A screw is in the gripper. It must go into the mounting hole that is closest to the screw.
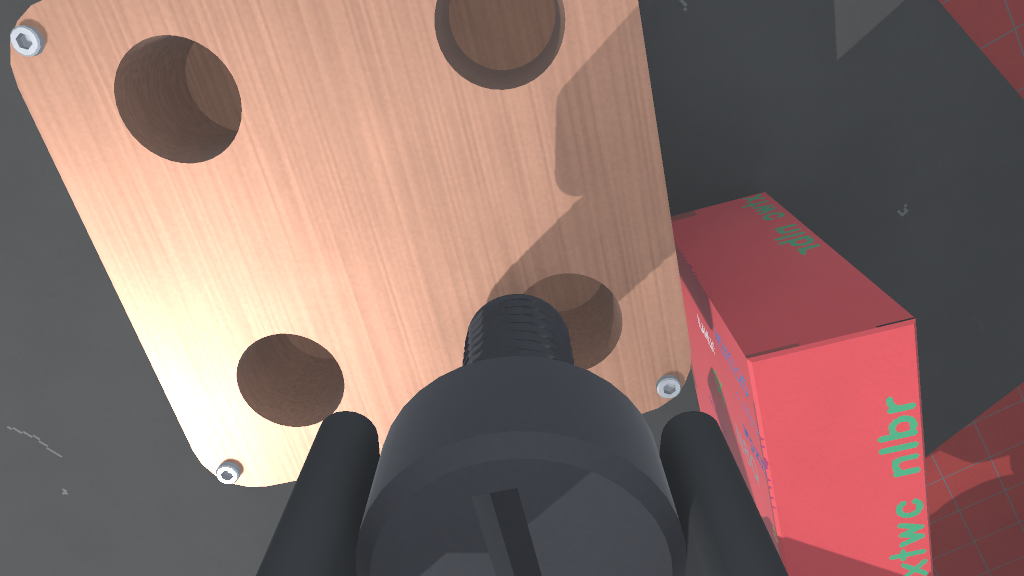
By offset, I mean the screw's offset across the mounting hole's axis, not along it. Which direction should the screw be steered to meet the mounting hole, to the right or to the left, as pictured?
It should be steered to the right.

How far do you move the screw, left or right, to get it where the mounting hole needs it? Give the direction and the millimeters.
9.7 mm right

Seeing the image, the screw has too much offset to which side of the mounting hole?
The left
